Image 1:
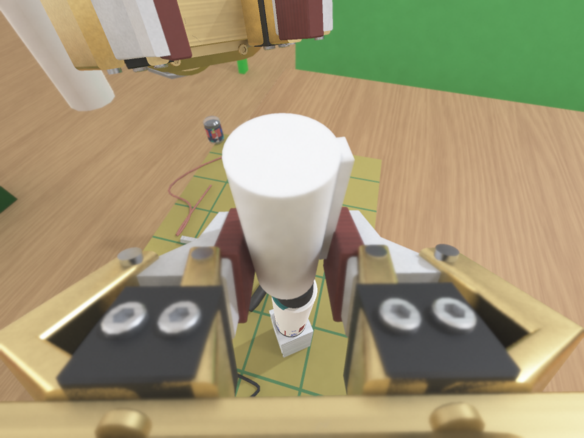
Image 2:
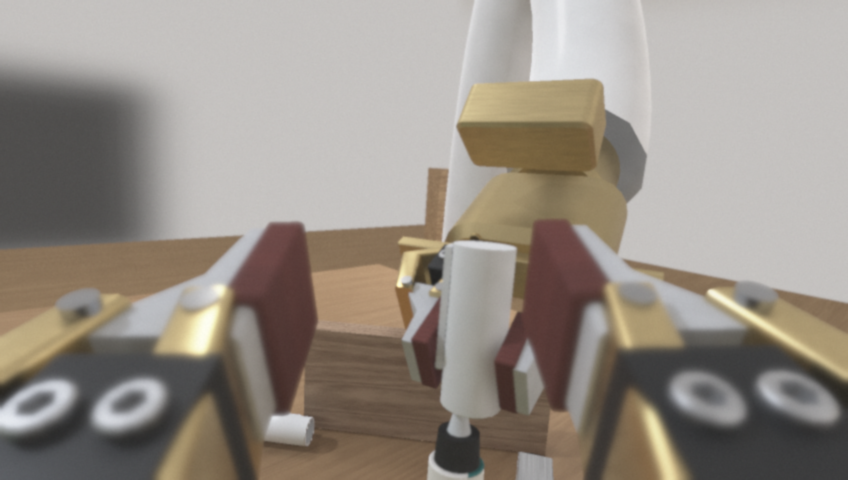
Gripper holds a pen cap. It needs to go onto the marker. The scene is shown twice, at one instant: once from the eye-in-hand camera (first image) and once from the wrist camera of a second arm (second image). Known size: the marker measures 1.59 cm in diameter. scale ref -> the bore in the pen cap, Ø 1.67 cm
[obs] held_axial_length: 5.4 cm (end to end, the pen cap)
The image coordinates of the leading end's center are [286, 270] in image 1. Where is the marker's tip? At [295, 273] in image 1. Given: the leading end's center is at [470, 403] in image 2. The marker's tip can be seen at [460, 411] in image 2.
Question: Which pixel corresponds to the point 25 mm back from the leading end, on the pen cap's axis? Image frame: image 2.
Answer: [476, 331]
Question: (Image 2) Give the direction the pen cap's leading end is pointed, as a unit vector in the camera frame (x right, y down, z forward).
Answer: [-0.08, 0.99, 0.12]
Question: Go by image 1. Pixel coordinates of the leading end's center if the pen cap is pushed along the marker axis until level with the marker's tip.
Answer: [286, 273]
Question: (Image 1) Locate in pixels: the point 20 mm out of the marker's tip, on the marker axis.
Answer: [297, 250]
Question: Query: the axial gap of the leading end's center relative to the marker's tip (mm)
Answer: 3.8
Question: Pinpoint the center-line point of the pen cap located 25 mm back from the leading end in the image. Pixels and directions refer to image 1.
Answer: [284, 233]
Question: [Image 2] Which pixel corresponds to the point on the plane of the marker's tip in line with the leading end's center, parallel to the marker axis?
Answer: [469, 414]
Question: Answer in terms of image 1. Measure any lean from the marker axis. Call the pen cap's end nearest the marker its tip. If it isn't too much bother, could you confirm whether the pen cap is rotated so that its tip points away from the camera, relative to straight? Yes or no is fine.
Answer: No
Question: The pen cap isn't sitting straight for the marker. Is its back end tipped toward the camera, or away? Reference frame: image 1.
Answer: Away
